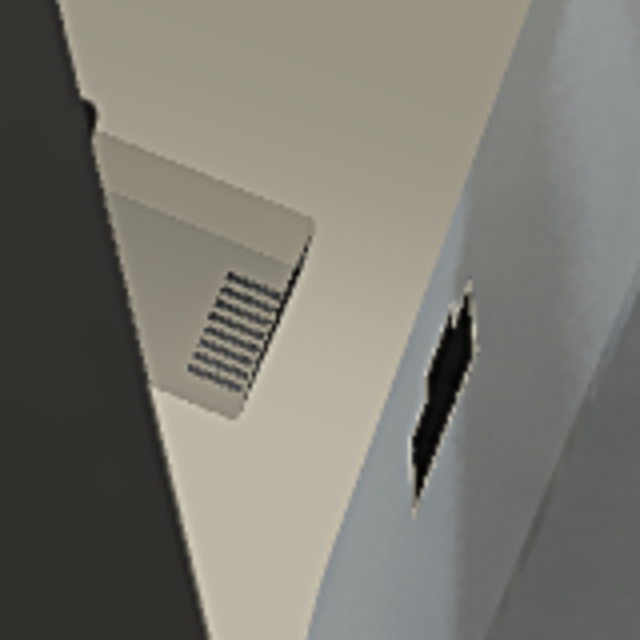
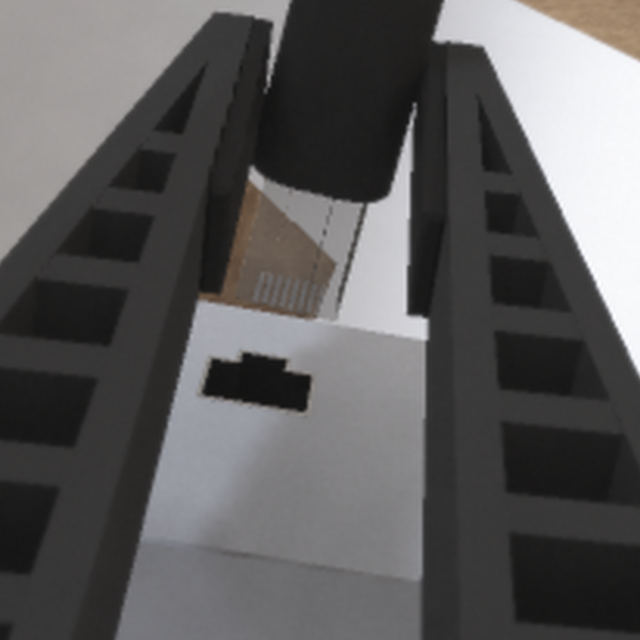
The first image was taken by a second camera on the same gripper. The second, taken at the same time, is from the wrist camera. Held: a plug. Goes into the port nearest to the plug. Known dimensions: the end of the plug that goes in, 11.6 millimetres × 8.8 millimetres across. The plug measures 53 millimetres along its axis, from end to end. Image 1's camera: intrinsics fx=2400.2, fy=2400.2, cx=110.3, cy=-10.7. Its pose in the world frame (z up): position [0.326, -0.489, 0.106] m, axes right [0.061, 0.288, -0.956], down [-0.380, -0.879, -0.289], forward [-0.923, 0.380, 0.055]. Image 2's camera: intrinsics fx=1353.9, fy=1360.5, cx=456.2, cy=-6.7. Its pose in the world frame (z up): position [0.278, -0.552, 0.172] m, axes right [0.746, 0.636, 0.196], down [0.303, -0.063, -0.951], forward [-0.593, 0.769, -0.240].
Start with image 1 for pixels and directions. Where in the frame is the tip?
[277, 320]

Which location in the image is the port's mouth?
[442, 397]

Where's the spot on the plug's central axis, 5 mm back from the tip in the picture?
[201, 289]

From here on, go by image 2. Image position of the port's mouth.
[258, 385]

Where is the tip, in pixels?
[286, 298]

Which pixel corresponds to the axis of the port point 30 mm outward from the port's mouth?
[298, 154]

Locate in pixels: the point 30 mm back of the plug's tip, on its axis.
[353, 50]

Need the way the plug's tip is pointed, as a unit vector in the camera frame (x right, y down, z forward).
[-0.27, 0.95, 0.18]

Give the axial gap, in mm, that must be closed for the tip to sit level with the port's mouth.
10.9 mm

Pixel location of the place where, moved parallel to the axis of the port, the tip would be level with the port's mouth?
[272, 378]

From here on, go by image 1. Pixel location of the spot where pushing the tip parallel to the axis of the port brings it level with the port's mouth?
[448, 363]

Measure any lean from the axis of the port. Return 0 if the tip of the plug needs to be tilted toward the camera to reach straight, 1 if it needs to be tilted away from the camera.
1

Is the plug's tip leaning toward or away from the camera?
It's leaning toward the camera.

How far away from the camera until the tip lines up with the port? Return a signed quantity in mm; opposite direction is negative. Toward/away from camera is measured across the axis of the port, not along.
-0.6
